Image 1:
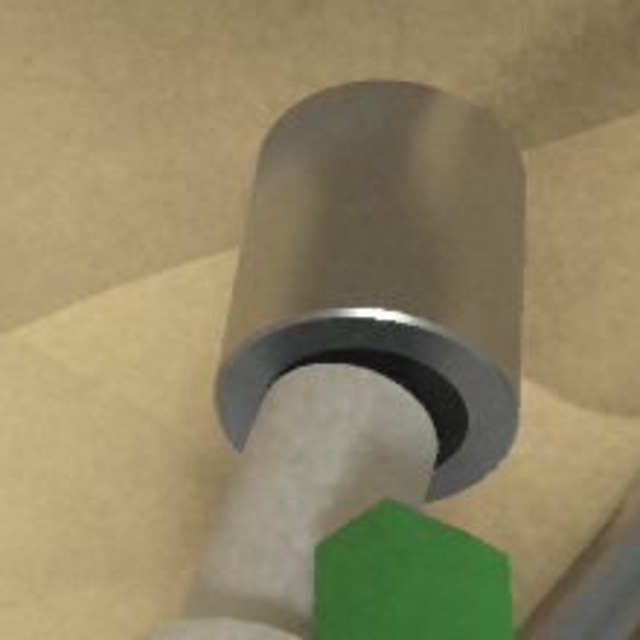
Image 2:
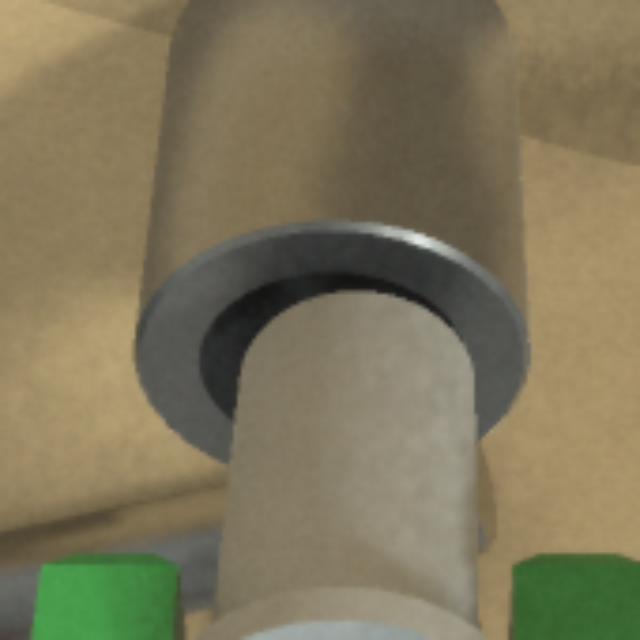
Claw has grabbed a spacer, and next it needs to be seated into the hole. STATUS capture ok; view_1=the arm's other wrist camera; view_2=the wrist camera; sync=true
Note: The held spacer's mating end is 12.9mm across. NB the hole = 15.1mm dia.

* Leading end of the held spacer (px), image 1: (348, 432)
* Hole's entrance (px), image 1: (365, 417)
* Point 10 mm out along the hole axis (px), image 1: (352, 533)
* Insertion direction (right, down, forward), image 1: [0.06, -0.61, 0.79]
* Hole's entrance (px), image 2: (332, 364)
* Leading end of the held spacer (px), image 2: (357, 386)
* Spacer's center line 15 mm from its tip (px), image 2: (348, 586)
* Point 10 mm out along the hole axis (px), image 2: (327, 511)
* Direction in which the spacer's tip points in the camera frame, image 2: [-0.03, -0.43, 0.90]
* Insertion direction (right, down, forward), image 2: [-0.03, -0.58, 0.81]
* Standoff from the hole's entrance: 0.36 cm
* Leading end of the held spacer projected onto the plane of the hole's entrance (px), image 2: (358, 335)
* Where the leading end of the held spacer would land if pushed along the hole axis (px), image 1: (353, 392)
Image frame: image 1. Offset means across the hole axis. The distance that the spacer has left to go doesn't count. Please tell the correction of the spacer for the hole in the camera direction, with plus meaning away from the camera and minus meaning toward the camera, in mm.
+2.6 mm
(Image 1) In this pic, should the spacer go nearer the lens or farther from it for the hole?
Farther
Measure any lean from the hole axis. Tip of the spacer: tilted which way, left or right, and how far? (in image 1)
9° to the right
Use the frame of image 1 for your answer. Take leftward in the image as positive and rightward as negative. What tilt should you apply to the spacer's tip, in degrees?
9°
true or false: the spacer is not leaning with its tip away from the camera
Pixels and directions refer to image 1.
false
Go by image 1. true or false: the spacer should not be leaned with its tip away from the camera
true
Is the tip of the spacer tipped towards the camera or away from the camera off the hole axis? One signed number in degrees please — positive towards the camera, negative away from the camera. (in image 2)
-10
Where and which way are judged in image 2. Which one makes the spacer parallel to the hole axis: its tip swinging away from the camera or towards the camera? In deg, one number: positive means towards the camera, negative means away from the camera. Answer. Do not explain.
10
